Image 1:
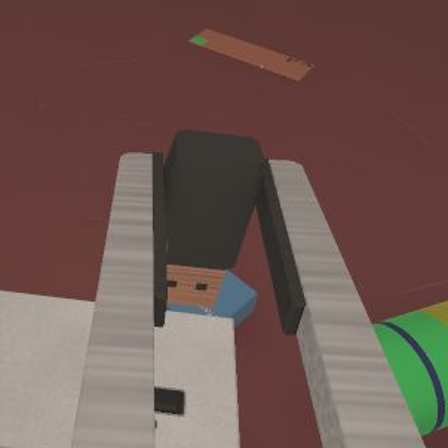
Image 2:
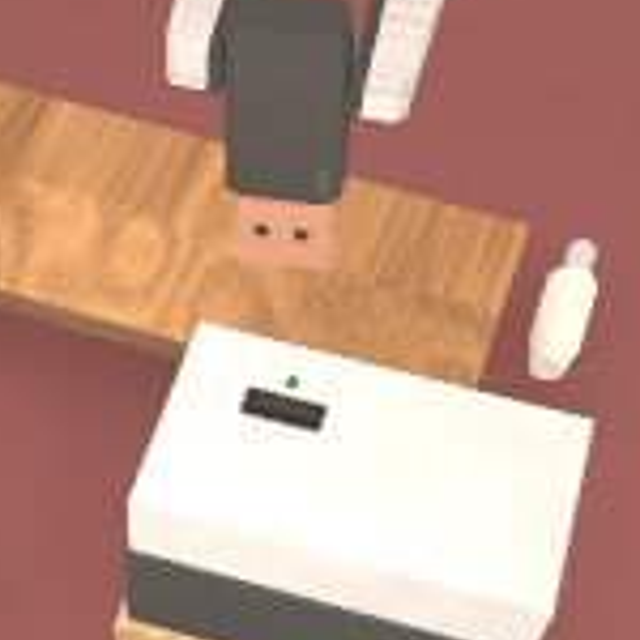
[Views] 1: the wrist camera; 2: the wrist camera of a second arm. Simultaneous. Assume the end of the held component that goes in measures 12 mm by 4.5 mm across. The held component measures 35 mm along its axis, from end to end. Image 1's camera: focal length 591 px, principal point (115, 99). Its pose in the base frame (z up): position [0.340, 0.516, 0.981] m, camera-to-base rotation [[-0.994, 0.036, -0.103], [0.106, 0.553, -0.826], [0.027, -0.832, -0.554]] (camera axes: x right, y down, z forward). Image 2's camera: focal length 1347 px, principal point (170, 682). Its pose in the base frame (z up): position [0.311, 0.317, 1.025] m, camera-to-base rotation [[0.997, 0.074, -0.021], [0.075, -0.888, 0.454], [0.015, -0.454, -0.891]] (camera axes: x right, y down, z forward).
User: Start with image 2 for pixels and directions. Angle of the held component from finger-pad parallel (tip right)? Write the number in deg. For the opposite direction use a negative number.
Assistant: 4.4
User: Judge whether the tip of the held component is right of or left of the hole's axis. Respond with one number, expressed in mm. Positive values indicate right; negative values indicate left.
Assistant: -3
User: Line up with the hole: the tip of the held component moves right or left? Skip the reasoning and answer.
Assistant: Right
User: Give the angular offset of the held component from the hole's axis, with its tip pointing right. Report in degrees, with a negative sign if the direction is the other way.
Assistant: 4.3
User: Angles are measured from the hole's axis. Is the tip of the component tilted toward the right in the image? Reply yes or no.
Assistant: yes
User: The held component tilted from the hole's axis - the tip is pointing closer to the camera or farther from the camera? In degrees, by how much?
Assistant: Closer, 0.8°
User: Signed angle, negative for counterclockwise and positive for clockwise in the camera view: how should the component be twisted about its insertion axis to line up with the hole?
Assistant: 4.3°
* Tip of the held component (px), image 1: (180, 295)
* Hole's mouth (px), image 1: (154, 399)
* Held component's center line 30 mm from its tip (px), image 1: (212, 171)
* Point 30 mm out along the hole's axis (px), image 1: (164, 309)
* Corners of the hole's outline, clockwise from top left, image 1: (125, 383), (184, 391), (184, 415), (123, 407)
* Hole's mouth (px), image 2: (283, 409)
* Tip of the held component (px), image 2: (284, 253)
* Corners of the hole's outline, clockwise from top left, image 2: (248, 386), (327, 406), (319, 432), (239, 411)
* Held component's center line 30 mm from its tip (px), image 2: (288, 52)
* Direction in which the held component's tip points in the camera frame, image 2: [0.06, 0.48, 0.88]
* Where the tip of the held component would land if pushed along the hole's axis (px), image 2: (265, 411)
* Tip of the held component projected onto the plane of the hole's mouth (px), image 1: (166, 395)
